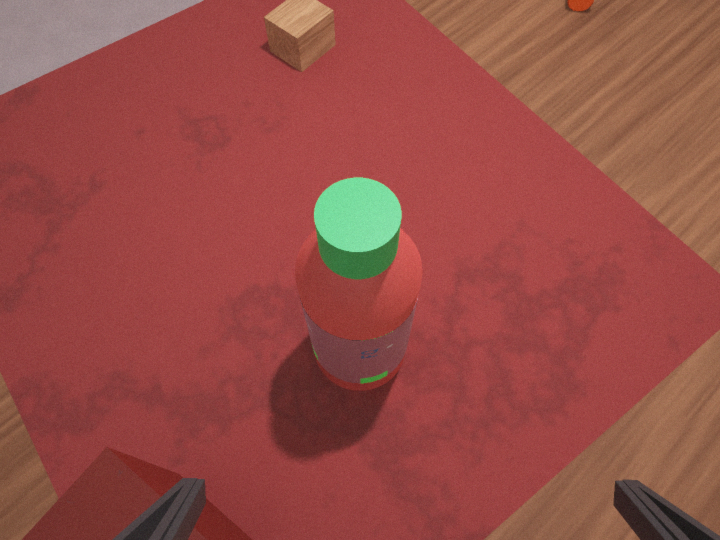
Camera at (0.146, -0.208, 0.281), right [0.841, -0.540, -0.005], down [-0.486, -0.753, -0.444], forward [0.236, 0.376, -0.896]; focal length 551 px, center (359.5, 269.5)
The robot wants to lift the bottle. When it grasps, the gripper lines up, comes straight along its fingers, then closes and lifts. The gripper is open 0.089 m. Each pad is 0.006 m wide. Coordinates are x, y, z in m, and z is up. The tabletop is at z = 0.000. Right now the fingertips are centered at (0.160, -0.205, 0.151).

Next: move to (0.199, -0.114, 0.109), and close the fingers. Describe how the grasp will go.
It's held firmly, and lifts cleanly.

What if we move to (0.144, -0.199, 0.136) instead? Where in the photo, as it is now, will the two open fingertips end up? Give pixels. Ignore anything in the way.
(151, 512) and (522, 514)

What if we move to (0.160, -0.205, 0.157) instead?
(199, 488) and (623, 490)
